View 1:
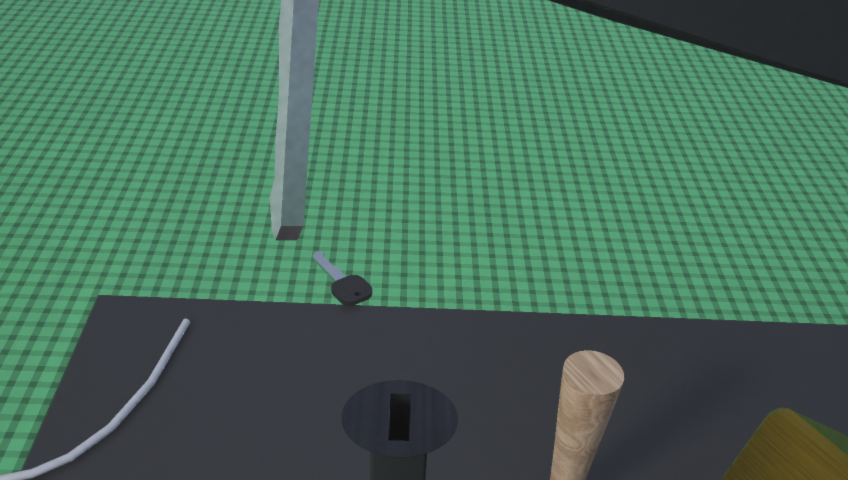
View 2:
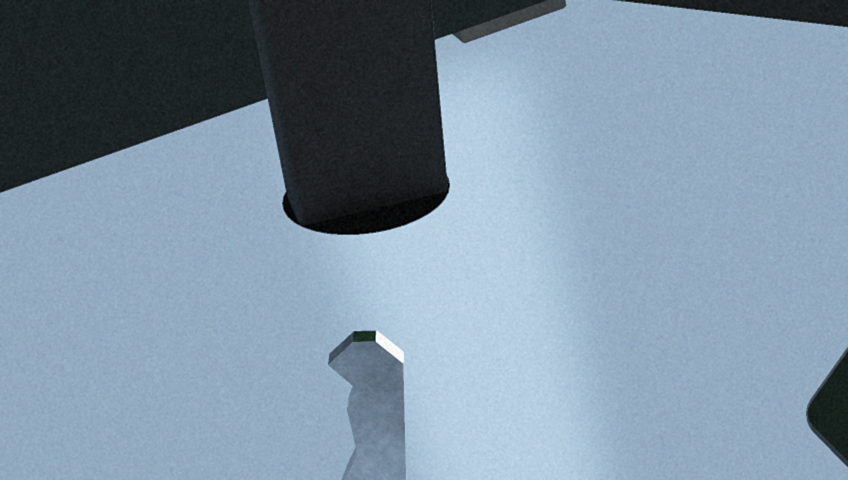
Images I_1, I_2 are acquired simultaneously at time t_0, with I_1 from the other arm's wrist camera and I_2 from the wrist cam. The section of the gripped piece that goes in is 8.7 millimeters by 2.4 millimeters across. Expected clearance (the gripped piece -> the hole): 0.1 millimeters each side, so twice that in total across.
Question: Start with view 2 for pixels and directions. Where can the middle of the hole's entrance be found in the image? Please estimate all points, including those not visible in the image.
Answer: (366, 190)

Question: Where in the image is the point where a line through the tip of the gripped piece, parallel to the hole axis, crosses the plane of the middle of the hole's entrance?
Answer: (332, 133)

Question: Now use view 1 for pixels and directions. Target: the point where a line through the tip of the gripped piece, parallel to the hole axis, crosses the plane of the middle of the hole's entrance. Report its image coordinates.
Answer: (291, 413)

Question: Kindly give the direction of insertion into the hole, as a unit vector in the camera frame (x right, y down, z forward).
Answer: [-0.04, 0.87, 0.48]

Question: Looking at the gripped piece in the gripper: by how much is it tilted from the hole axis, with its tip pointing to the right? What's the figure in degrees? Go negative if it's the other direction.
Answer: -5

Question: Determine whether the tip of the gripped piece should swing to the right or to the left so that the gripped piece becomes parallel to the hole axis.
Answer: right

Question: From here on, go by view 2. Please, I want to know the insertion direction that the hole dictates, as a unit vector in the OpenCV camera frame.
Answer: [-0.09, -0.85, -0.52]

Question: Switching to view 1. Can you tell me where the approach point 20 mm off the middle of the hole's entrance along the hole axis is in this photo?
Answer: (404, 281)

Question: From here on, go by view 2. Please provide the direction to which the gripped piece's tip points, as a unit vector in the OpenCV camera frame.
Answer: [-0.01, -0.90, -0.43]

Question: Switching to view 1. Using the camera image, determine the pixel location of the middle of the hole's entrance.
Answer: (399, 416)

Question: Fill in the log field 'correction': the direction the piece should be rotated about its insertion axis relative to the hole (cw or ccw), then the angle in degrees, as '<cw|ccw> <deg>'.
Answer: cw 16

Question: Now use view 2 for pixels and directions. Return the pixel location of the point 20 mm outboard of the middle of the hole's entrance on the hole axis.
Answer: (391, 368)

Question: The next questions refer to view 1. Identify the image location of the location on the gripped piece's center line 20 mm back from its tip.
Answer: (295, 57)

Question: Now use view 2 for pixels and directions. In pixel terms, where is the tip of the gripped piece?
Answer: (364, 336)

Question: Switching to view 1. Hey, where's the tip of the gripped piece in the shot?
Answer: (284, 235)

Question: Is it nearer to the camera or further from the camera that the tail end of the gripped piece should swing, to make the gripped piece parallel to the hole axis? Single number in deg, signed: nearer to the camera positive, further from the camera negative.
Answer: +6

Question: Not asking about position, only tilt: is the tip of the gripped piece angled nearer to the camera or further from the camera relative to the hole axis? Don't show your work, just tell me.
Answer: nearer

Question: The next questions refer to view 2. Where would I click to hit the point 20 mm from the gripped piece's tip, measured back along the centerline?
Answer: (371, 474)

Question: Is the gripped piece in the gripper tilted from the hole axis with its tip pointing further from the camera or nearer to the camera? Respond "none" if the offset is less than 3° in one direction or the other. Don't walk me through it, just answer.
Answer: further

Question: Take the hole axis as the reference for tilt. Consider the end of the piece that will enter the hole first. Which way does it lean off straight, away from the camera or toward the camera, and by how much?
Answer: Away from the camera, 5°
